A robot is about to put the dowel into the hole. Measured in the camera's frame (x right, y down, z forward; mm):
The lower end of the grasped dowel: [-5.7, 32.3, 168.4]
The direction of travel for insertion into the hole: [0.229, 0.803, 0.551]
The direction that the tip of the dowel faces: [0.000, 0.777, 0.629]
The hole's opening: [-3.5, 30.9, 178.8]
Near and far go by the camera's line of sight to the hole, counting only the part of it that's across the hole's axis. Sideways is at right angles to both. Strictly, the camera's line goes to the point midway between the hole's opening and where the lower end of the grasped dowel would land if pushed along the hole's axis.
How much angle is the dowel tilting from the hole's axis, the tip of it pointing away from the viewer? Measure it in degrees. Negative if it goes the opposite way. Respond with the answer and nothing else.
8
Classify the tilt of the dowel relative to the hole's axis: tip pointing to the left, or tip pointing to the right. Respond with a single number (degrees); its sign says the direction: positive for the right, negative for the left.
-12
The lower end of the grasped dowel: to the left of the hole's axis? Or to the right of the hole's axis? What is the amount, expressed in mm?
Left, 3.4 mm
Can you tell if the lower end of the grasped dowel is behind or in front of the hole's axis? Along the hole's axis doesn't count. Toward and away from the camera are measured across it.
In front
